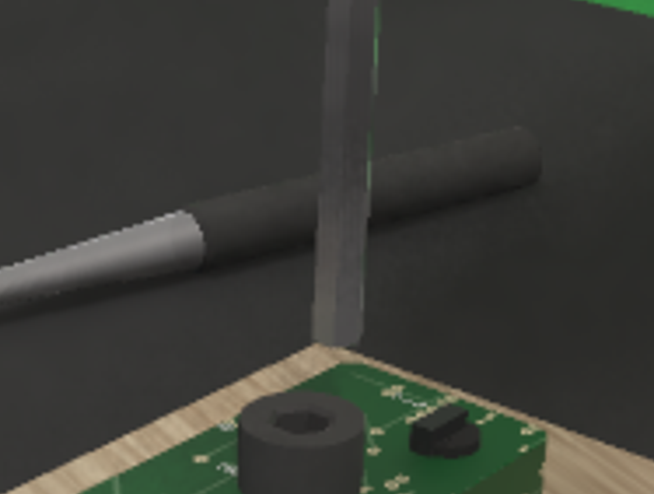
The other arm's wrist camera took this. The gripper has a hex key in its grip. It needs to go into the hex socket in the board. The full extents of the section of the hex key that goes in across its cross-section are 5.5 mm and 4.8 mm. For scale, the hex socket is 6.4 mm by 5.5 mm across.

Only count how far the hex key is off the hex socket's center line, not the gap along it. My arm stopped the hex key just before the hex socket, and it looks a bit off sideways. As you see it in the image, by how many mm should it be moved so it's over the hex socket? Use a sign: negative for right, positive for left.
+3.2 mm
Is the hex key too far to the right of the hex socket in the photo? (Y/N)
Y
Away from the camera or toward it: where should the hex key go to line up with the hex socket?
Toward it
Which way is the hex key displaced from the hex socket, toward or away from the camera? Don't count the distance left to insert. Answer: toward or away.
away
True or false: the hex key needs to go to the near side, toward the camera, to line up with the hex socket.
True
